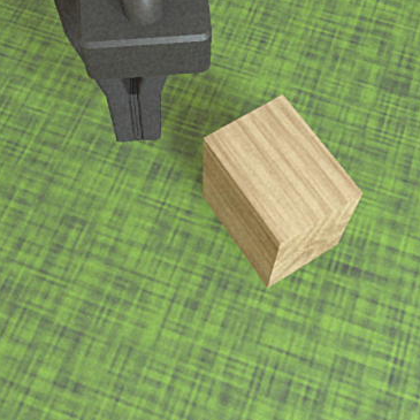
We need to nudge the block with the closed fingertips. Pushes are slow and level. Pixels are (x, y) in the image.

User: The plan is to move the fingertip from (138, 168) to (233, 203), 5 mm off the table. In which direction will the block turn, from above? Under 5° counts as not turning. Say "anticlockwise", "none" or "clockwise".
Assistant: none
